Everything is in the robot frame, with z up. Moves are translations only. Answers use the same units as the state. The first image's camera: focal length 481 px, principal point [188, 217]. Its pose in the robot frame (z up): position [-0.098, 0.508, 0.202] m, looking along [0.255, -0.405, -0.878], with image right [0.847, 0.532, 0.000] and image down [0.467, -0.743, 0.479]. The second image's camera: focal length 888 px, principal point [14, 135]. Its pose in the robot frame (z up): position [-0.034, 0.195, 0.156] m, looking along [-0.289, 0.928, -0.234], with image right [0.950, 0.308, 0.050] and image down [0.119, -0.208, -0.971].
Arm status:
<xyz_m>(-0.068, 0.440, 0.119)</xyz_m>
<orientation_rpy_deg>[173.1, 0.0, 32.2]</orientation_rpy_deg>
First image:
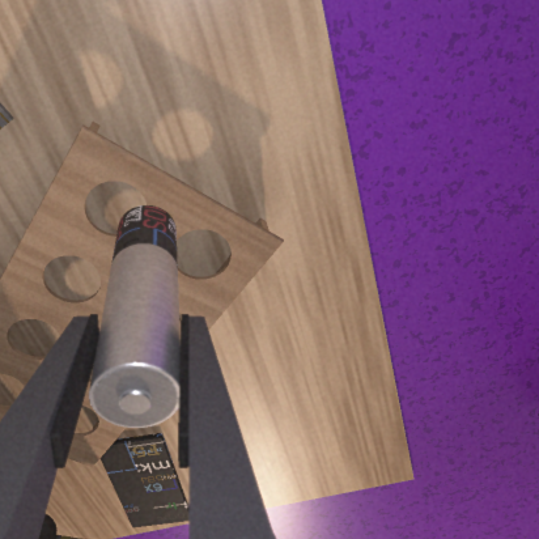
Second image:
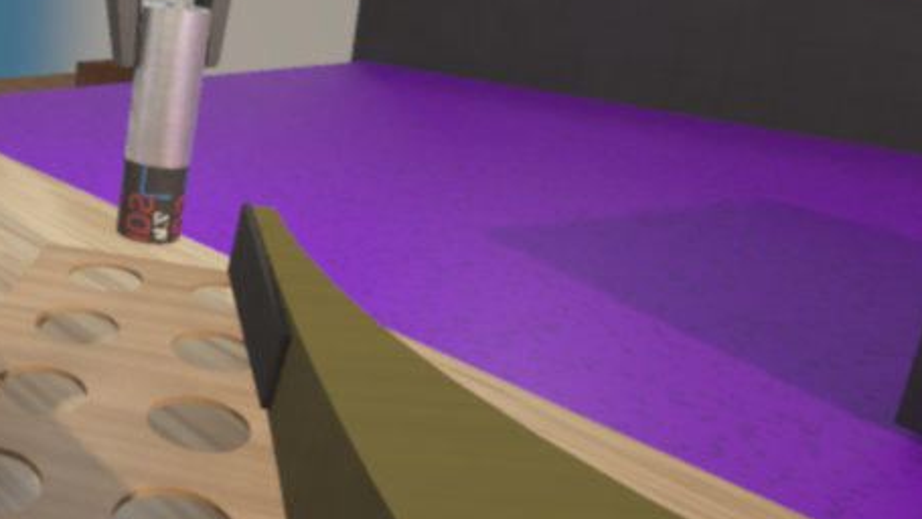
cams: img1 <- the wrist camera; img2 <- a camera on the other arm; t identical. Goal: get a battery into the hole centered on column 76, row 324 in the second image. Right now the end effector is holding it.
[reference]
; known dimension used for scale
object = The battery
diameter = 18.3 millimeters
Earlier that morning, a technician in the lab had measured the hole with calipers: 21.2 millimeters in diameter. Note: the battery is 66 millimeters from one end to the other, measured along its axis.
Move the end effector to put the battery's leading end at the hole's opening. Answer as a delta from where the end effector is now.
(-0.010, -0.040, -0.013)

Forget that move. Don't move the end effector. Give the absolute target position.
(-0.068, 0.440, 0.119)

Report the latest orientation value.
[173.1, 0.0, 32.2]
